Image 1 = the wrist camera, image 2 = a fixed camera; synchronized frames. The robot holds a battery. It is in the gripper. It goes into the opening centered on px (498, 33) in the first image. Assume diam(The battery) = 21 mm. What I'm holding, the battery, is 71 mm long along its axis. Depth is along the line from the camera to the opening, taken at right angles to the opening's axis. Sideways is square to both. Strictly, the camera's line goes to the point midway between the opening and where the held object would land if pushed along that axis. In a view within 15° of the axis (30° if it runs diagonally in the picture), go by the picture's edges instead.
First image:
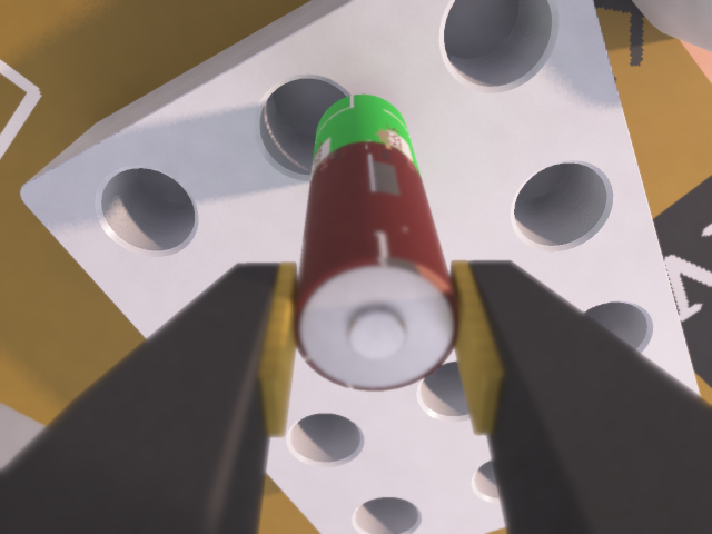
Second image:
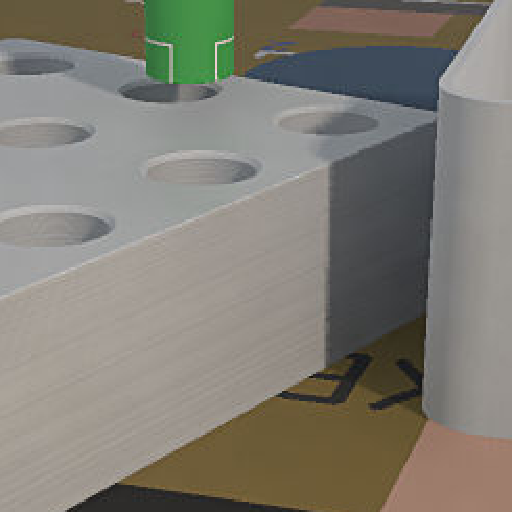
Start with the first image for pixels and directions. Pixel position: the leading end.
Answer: (362, 140)
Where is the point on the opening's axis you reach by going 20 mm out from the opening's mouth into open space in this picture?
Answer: (522, 52)
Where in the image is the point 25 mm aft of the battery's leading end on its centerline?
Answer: (365, 184)
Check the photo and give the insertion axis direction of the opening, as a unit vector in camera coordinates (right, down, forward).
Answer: [-0.01, -0.53, 0.85]
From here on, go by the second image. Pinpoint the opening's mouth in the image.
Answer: (328, 119)
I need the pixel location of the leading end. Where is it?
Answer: (190, 73)
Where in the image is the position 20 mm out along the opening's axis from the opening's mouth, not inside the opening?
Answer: (330, 31)
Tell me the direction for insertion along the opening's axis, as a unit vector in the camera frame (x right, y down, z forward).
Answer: [0.02, 0.89, 0.46]
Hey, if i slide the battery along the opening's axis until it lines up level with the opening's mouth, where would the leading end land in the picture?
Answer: (190, 101)
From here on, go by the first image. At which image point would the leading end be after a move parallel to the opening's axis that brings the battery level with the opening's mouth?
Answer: (361, 130)
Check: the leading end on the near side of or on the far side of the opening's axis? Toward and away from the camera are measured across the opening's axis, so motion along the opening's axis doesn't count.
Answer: far side
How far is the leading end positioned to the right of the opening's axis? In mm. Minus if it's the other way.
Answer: -36.4
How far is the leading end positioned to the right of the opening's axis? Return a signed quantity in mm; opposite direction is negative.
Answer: -36.4
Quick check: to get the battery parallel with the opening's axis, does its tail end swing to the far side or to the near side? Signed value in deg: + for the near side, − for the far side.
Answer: 0
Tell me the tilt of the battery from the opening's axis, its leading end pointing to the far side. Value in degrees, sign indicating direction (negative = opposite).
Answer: 0
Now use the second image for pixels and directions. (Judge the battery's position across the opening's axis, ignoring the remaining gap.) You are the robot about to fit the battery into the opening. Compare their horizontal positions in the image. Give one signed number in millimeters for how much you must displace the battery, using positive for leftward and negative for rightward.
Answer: -32.6 mm
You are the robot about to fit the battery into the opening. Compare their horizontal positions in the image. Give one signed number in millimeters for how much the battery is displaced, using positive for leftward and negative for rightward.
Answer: +32.6 mm
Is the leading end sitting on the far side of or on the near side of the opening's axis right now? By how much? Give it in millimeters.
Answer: 17.1 mm to the far side
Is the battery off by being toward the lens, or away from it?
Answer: Away from the lens, 17.1 mm.
